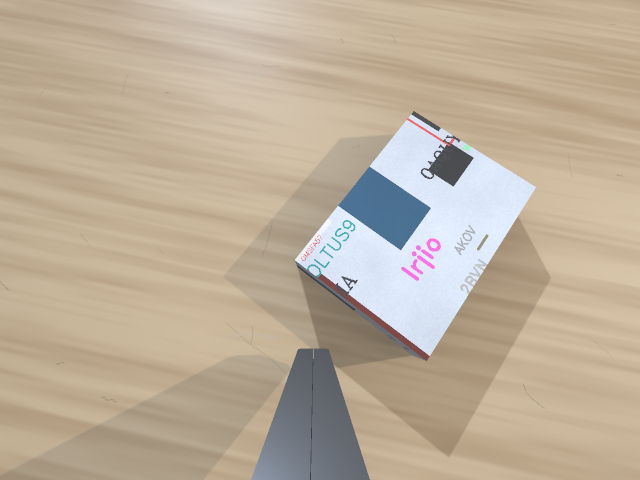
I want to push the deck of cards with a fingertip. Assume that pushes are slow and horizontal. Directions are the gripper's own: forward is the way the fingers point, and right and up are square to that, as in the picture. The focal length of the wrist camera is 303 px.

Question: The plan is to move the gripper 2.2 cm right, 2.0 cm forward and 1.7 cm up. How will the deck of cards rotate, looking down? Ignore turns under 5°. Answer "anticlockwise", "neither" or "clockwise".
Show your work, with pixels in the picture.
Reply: The push goes from [313, 355] to [368, 284].
In the picture, it goes mostly up.
The center of mass is at [413, 228].
The push's line passes through the center of mass.
Pushing up, through the center of mass, slides it with almost no turn.
Answer: neither

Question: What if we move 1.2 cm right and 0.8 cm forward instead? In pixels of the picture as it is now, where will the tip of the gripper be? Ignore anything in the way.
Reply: [343, 337]

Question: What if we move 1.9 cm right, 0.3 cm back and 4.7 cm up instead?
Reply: [379, 260]
